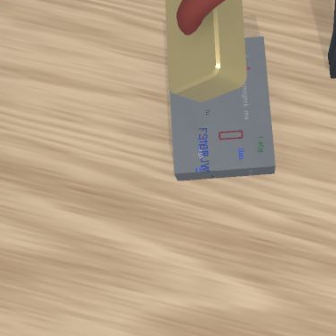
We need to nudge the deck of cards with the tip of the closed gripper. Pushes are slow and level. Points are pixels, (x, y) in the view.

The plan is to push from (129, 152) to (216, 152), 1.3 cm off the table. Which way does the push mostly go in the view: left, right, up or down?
right

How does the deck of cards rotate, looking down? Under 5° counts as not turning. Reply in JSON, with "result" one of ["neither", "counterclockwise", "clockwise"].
{"result": "counterclockwise"}
